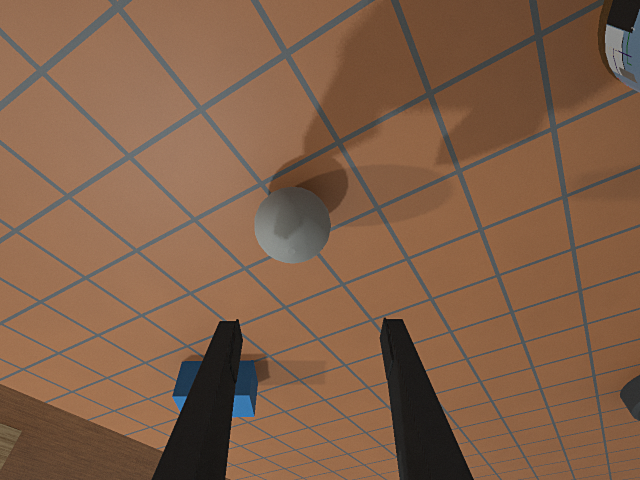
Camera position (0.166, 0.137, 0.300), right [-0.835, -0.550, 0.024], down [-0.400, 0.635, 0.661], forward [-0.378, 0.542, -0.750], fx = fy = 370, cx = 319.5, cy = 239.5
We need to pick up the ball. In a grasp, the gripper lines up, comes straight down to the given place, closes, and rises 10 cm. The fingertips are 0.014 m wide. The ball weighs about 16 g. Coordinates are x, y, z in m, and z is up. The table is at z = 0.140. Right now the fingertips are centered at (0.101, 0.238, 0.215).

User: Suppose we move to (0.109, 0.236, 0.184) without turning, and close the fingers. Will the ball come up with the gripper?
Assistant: No.

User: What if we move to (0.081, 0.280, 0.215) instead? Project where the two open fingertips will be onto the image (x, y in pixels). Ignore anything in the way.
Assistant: (241, 388) and (357, 386)

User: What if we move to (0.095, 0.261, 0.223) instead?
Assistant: (228, 377) and (359, 375)
